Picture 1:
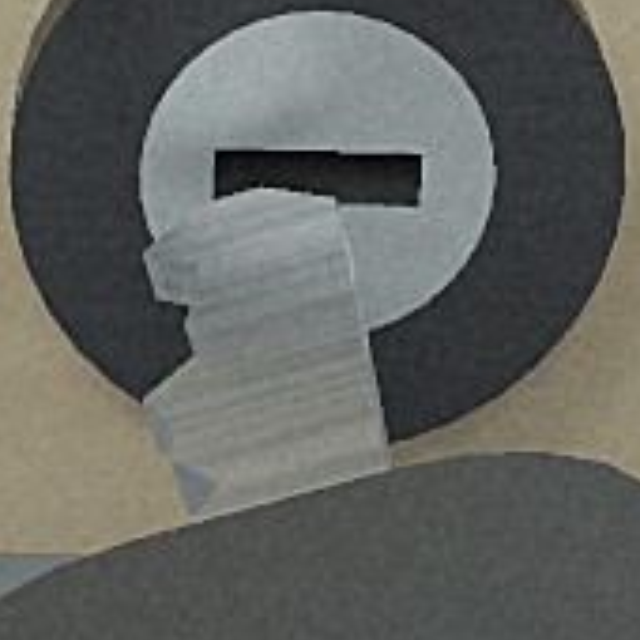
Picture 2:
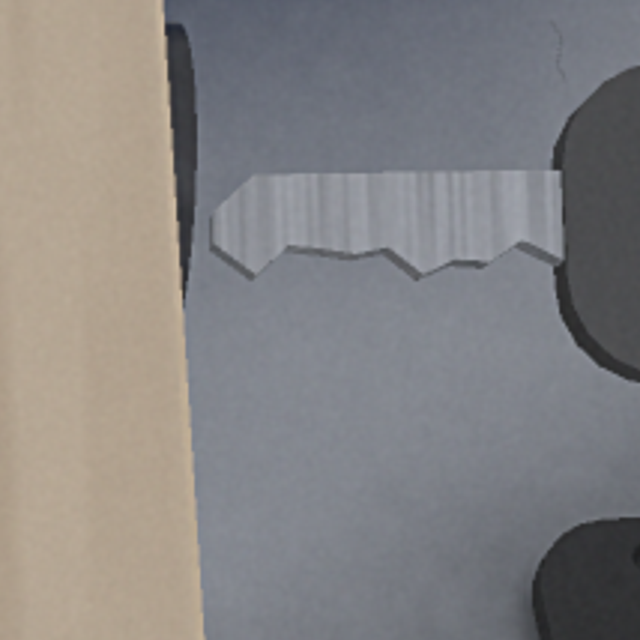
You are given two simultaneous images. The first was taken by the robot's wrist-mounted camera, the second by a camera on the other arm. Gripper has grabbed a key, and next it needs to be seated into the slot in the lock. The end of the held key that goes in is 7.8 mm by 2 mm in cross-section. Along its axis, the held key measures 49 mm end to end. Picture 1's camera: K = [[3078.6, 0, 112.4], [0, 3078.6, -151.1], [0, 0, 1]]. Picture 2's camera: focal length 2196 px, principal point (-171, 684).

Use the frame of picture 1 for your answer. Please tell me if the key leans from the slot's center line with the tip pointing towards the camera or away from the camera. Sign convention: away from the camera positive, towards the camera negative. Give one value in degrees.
1
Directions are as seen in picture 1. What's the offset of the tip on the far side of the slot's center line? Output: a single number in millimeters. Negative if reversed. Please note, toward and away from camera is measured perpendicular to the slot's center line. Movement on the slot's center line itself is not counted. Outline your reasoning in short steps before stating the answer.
Picture 1: tip at (238, 218), slot at (317, 177)
Picture 2: tip at (211, 231), slot at (168, 191)
Let g be the gap along the axis, d the offset away from picture 1's camera, and s the offset to the right in picture 1
s ≈ -3.2 mm
In picture 1 it looks 1.2 mm out along the axis: 0.4 g + 0.91 d + 0.03 s = 1.2
In picture 2 it looks 3.2 mm out along the axis: 0.99 g - 0.13 d - 0.07 s = 3.2
Solving: g = 3.0 mm, d = 0.1 mm
Answer: 0.1
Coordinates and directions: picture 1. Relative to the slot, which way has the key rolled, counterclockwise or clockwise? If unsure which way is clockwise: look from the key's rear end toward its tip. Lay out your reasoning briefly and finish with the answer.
Across its tip, its midline runs from (208, 226) to (267, 210)
Matched to the slot, that would run from (207, 217) to (268, 219)
So it's rolled about 18° counterclockwise
Answer: counterclockwise
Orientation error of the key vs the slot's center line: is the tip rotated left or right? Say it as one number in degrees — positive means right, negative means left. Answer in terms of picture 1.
-1
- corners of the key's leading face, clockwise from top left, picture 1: (201, 203), (260, 187), (274, 232), (215, 249)
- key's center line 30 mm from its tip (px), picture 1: (282, 627)
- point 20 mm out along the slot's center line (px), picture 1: (349, 423)
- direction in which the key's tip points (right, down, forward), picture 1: [0.00, -0.27, 0.96]
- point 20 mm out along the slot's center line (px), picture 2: (439, 194)
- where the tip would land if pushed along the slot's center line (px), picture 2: (170, 231)
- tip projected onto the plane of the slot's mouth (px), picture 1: (235, 186)
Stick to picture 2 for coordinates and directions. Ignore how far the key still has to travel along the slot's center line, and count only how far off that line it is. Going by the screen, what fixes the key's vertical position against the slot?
Bring it higher
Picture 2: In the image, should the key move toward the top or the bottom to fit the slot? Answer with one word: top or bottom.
top
